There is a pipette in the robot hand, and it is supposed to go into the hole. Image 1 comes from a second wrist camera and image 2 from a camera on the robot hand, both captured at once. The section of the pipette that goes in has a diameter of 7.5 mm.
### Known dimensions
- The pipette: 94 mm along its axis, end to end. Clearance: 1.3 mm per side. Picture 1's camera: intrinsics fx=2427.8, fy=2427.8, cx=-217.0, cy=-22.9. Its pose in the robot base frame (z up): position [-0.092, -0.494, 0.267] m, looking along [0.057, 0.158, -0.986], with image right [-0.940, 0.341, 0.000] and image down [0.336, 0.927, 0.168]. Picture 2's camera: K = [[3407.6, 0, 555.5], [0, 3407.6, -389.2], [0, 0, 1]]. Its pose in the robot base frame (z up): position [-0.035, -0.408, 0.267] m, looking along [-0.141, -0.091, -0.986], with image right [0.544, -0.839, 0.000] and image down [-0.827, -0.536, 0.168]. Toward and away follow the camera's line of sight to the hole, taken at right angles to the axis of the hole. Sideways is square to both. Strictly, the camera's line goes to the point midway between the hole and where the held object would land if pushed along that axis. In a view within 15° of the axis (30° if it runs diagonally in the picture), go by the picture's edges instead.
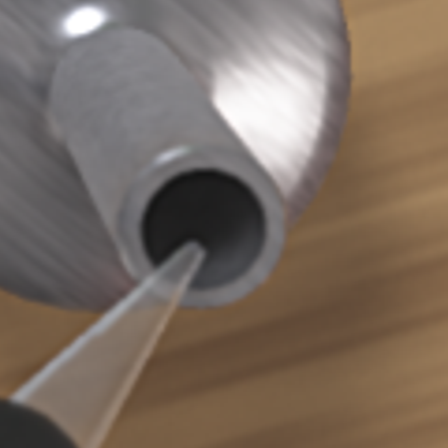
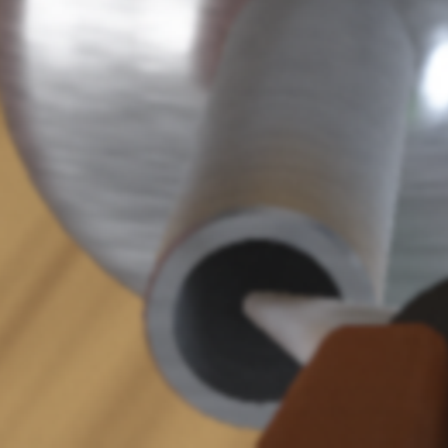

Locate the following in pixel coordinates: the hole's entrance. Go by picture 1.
x=203, y=229

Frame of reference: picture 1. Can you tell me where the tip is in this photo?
x=193, y=252

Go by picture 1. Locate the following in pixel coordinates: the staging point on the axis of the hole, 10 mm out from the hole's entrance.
x=226, y=265

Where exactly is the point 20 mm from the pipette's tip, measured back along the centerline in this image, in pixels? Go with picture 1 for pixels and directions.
x=127, y=334

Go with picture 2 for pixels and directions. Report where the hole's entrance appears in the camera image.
x=259, y=321

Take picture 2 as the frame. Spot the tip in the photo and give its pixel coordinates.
x=257, y=305

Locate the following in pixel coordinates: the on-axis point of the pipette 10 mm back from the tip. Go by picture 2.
x=295, y=322

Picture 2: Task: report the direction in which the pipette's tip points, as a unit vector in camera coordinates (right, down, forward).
[-0.29, 0.10, 0.95]

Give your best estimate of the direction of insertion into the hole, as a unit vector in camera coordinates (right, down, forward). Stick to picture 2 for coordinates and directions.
[0.00, -0.17, 0.99]

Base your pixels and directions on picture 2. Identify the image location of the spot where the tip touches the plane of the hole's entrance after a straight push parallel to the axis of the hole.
x=260, y=293

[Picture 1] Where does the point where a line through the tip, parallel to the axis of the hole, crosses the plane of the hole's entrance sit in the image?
x=189, y=245

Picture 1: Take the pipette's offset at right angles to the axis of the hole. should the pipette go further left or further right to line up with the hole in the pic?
further right

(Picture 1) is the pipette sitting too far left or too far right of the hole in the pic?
too far left

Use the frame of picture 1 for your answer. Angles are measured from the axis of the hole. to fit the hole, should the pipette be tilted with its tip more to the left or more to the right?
left

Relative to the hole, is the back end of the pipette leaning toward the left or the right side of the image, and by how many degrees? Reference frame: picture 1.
Toward the left side, 20 degrees
